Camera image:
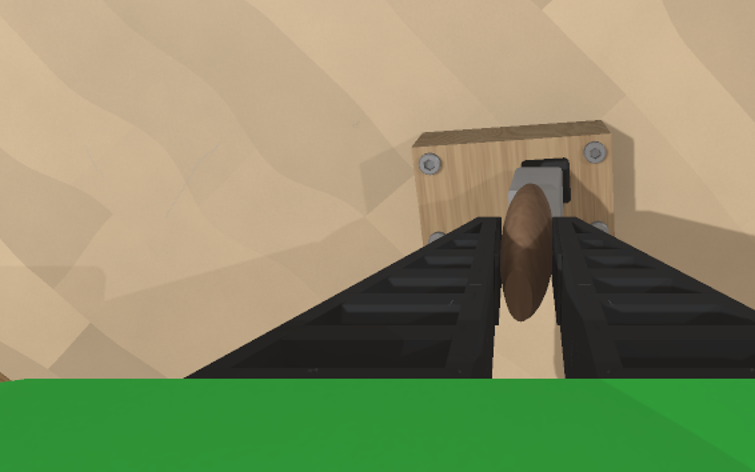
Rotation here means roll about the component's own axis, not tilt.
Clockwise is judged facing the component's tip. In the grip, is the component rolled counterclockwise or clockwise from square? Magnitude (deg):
Clockwise, 4 deg
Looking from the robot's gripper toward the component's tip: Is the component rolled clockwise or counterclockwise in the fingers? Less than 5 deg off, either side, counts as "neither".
neither
